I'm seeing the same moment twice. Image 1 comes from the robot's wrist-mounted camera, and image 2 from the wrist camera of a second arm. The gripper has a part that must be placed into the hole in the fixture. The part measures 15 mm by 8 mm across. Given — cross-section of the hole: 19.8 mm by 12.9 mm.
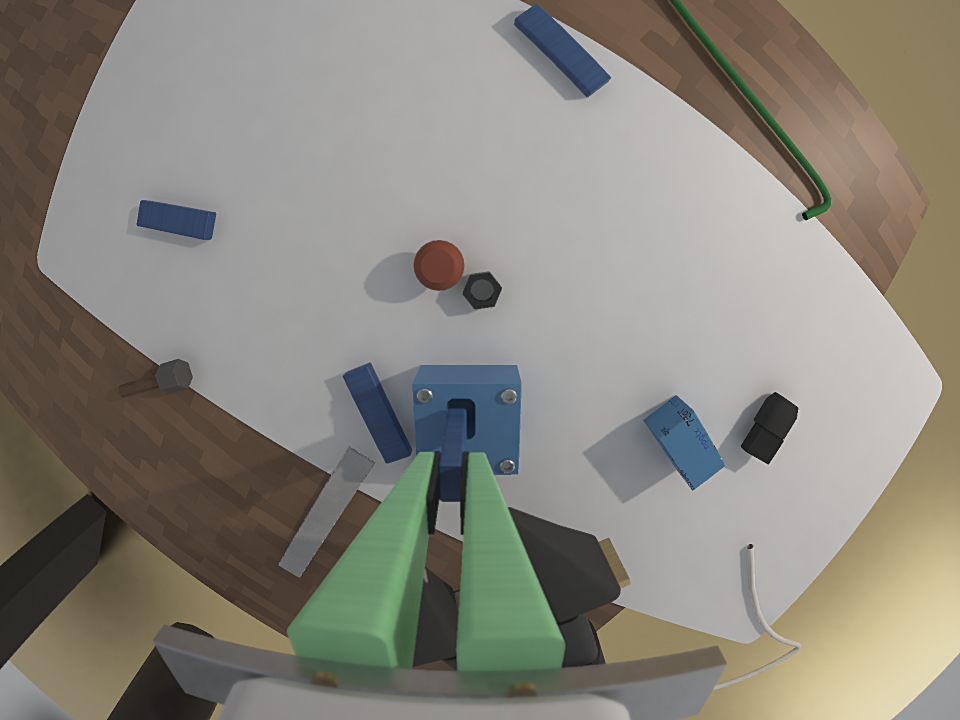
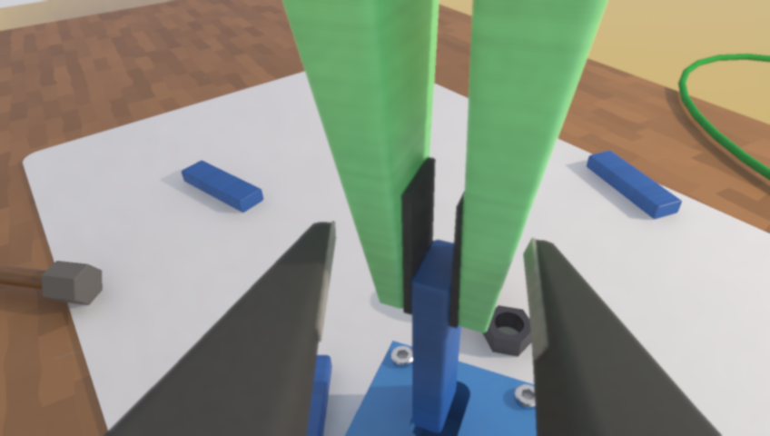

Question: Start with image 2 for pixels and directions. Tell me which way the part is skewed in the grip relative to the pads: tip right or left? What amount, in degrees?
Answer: 0°

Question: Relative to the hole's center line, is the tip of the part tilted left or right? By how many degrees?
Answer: 0°

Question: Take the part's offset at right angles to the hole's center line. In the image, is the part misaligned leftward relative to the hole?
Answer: Yes

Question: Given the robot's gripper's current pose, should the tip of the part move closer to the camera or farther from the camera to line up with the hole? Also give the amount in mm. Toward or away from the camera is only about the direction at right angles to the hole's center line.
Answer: farther, 0.7 mm

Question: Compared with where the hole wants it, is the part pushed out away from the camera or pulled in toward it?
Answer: Pulled in

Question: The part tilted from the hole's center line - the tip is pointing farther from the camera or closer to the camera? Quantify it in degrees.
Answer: 0°

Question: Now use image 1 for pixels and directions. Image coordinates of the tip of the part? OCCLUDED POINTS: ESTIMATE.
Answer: (457, 423)

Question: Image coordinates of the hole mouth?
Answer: (461, 419)

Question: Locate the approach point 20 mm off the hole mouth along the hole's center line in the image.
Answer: (458, 438)

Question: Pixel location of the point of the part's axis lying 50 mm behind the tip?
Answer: (450, 481)

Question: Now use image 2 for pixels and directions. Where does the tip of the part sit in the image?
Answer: (434, 405)

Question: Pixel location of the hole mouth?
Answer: (440, 408)

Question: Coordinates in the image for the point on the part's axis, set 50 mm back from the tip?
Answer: (440, 270)

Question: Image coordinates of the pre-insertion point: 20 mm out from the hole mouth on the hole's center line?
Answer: (442, 363)

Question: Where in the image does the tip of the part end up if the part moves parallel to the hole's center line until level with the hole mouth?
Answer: (434, 410)

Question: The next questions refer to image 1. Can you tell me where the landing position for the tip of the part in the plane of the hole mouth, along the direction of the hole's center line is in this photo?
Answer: (457, 421)

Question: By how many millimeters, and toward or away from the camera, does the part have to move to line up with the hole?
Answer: 1.4 mm toward the camera.

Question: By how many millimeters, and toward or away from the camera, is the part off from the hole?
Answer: 1.4 mm away from the camera.
